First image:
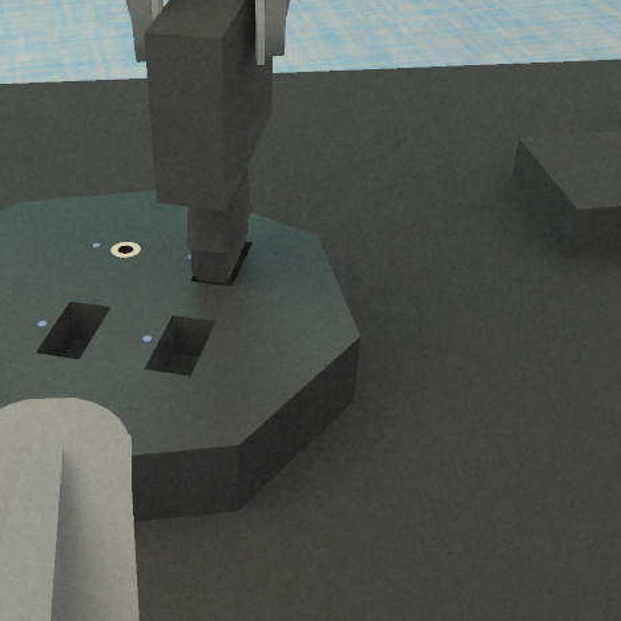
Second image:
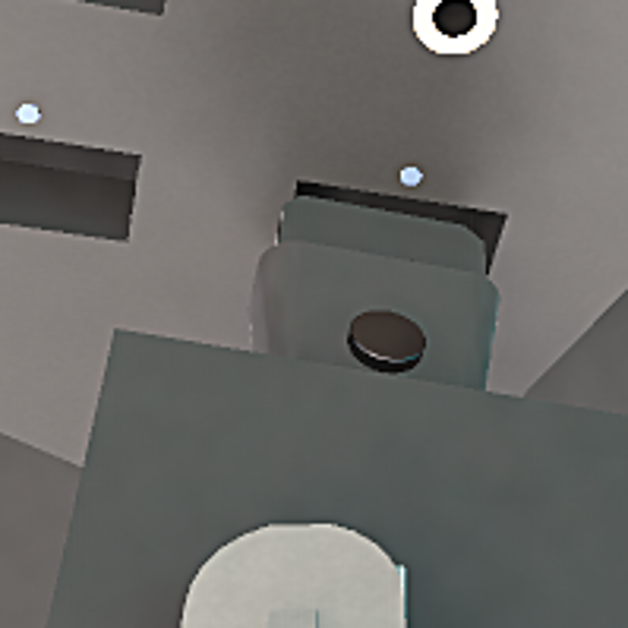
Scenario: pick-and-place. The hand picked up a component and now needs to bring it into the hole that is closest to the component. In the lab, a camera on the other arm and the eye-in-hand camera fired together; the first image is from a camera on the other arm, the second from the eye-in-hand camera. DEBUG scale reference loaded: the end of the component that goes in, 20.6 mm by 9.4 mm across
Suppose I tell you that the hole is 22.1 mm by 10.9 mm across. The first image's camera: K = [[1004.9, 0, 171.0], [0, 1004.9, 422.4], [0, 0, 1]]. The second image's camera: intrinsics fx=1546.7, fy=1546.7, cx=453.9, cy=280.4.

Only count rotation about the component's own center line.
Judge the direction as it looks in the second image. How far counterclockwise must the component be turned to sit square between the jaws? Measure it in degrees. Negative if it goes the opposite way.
+14.9
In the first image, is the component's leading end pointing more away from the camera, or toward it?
Away
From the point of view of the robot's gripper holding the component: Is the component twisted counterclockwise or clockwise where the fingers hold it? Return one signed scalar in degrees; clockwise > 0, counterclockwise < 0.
+14.9
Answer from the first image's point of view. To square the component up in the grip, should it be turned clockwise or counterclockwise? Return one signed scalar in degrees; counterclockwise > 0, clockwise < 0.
+14.9
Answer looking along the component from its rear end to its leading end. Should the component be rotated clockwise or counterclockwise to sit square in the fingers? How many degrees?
Counterclockwise, 14.9°
